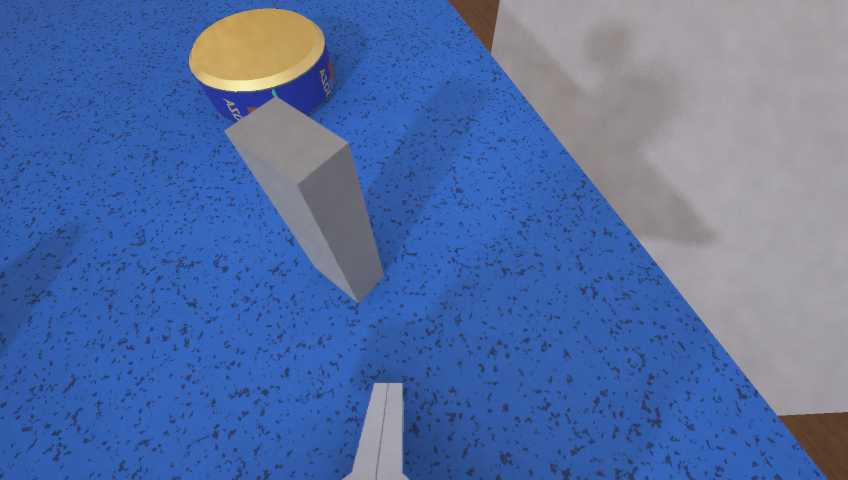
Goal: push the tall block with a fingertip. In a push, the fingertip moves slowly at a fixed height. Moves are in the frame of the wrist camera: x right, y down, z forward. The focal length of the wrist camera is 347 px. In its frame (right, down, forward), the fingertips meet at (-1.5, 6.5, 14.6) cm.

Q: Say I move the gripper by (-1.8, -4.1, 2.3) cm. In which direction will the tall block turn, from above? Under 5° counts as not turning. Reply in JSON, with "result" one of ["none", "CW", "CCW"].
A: {"result": "none"}
